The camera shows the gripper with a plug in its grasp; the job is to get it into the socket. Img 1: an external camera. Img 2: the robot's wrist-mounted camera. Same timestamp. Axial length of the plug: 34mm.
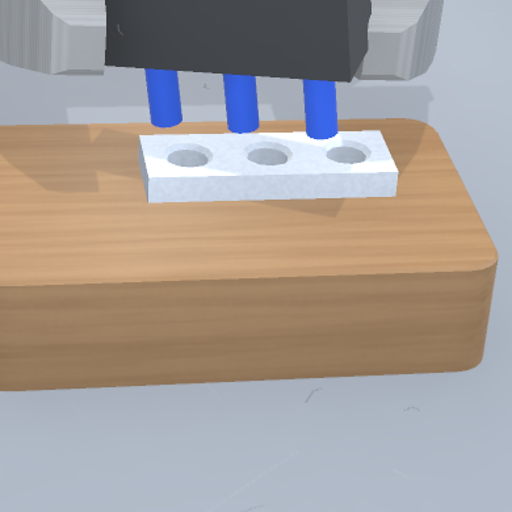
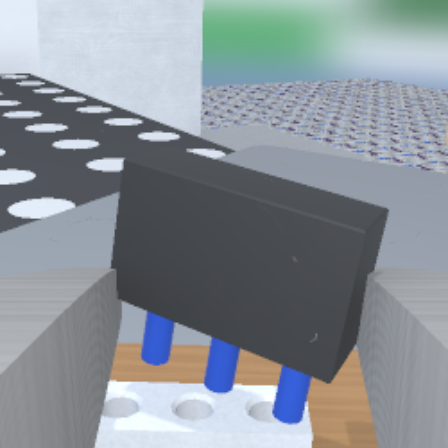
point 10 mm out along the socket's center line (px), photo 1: [272, 92]
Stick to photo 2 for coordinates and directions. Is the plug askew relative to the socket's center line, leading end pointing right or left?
left
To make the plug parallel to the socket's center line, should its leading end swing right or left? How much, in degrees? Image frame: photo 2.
7° right
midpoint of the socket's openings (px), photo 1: [267, 153]
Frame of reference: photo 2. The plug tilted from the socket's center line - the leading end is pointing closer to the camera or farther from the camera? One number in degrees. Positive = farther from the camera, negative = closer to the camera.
+1
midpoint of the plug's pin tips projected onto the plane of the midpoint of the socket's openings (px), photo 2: [217, 408]
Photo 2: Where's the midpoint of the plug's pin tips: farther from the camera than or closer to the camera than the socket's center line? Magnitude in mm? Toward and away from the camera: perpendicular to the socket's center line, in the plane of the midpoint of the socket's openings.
0.5 mm closer
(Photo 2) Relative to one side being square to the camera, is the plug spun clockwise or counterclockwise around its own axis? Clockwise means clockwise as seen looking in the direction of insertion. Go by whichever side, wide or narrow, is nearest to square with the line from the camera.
clockwise
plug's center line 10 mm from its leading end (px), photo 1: [238, 64]
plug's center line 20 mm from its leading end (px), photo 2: [239, 271]
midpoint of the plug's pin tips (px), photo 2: [218, 384]
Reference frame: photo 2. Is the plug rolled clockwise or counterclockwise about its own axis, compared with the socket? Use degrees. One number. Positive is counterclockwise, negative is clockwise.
-26
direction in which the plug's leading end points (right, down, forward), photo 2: [-0.16, 0.94, 0.29]
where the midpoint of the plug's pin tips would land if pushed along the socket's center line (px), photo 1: [242, 152]
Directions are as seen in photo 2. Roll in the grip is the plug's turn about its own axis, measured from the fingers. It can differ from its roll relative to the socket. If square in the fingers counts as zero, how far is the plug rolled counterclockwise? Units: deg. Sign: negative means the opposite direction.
-26
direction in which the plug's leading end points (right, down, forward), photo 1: [0.06, 0.82, 0.57]
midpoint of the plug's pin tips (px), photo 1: [243, 126]
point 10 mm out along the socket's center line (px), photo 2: [195, 351]
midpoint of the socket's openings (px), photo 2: [194, 406]
